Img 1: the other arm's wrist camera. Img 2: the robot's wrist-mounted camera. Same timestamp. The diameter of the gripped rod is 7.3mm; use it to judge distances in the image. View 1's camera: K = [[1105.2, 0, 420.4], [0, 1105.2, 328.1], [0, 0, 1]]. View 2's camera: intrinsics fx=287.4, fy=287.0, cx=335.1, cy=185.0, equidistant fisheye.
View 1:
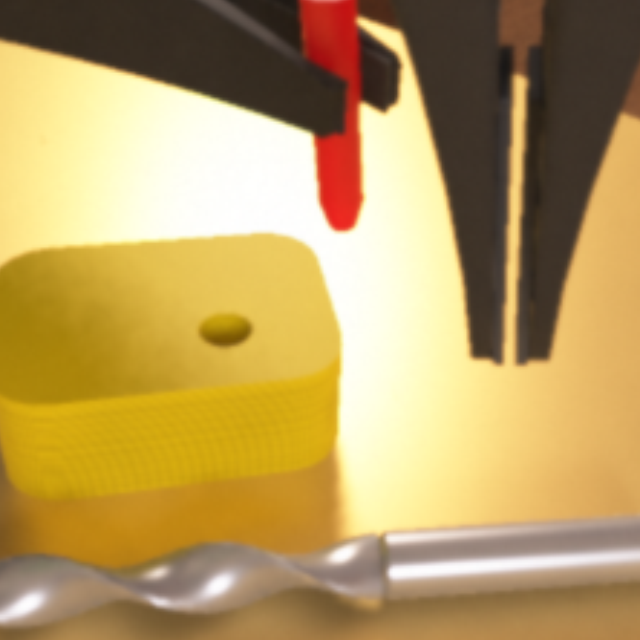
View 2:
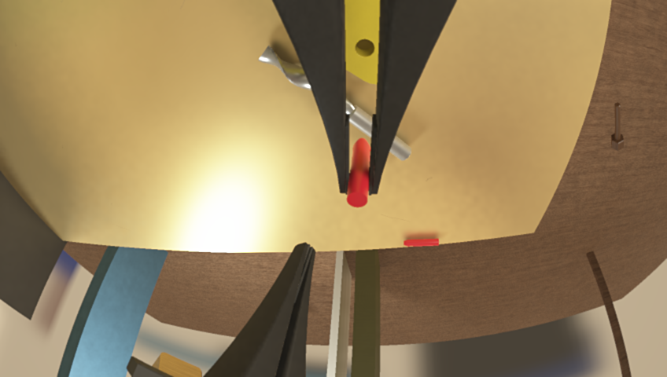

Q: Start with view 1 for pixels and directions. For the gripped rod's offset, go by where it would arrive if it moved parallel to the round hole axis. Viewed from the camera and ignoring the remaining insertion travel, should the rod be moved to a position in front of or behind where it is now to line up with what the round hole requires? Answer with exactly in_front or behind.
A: behind

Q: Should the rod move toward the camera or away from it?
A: away

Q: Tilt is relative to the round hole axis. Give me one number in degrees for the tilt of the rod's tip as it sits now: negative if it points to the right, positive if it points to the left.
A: -5°

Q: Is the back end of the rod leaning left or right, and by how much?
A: Left, 5°

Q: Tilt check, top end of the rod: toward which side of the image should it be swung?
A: Right

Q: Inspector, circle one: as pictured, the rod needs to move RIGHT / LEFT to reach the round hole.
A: Left

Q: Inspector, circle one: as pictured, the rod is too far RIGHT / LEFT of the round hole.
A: Right
